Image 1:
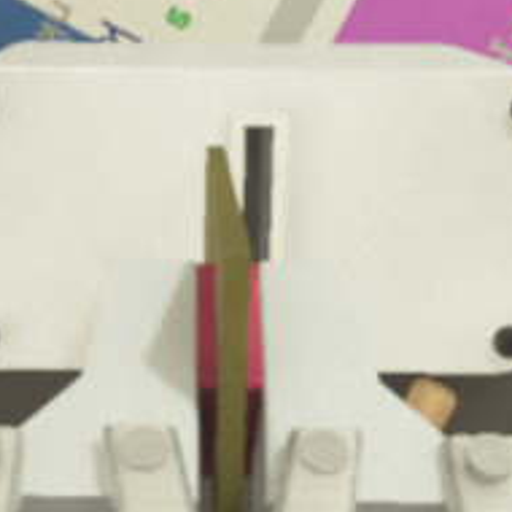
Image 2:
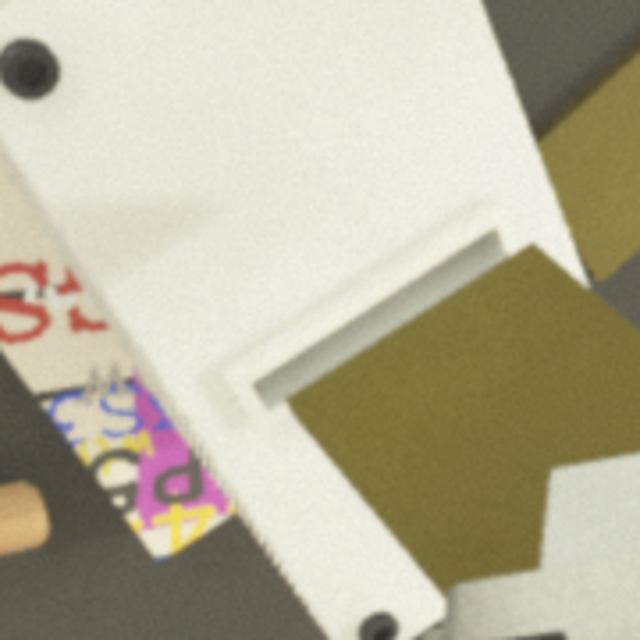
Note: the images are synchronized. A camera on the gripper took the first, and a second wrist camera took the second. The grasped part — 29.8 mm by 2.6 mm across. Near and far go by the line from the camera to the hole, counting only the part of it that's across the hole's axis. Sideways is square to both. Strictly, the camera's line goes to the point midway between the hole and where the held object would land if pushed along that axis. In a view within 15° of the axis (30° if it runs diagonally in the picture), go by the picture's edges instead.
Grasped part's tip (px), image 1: [212, 248]
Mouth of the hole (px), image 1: [256, 229]
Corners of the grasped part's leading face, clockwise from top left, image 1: [205, 144], [224, 145], [218, 348], [200, 347]
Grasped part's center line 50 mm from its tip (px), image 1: [225, 351]
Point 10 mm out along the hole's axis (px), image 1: [260, 243]
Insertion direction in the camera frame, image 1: [0.01, -0.27, 0.96]
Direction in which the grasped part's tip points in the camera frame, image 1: [0.01, -0.27, 0.96]
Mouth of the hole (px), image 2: [382, 318]
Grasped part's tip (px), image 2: [413, 327]
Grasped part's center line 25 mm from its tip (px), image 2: [537, 452]
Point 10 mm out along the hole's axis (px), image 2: [424, 361]
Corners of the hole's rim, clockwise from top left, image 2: [250, 383], [496, 225], [509, 256], [268, 413]
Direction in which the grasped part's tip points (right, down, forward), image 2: [-0.52, -0.54, 0.66]
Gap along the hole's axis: 13.5 mm
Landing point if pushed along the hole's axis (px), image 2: [356, 269]
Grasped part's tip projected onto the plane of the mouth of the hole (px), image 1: [209, 229]
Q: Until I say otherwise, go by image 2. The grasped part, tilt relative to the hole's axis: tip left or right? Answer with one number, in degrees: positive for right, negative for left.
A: 0
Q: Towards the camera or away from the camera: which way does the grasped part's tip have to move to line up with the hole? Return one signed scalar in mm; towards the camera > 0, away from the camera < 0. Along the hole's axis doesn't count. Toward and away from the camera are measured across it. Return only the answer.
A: -7.0
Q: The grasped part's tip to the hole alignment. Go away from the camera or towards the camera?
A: Away
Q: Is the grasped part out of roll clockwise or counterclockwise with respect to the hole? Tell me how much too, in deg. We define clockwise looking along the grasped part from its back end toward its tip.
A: Clockwise, 1°
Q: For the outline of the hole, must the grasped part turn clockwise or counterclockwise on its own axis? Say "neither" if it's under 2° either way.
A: neither
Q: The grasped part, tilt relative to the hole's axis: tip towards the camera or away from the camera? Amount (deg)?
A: 0°
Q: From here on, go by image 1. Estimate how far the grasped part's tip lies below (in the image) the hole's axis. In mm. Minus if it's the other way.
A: 0.1
